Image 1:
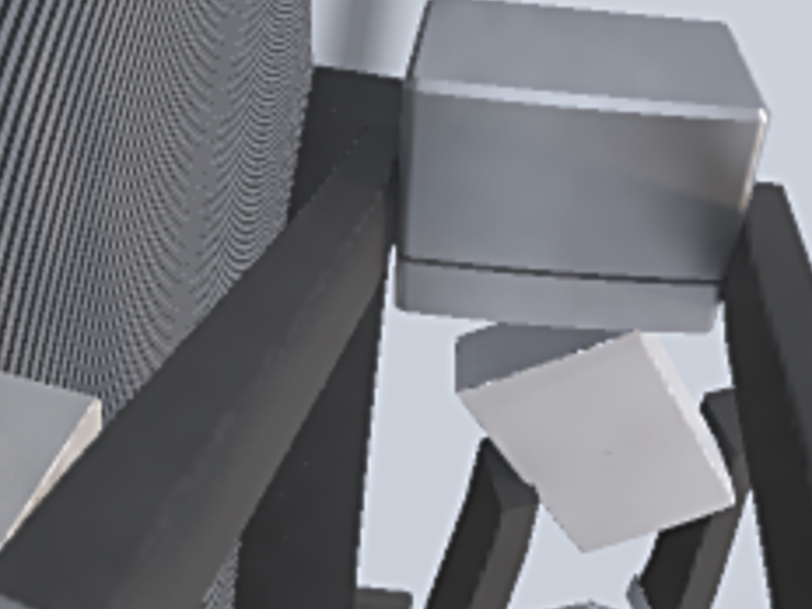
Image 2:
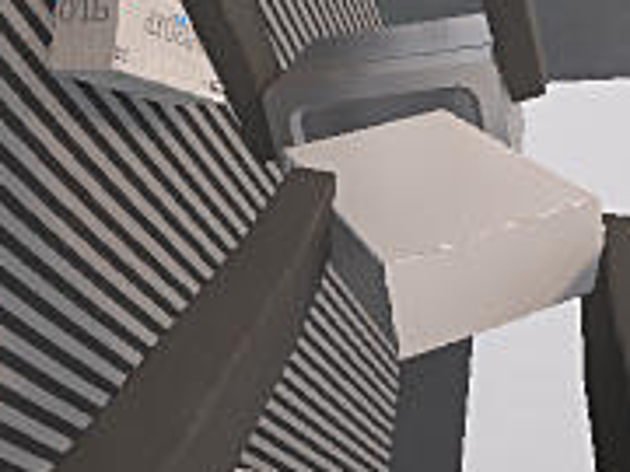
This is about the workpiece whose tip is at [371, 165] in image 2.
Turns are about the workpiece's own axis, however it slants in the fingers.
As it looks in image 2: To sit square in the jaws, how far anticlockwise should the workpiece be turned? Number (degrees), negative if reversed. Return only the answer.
-17
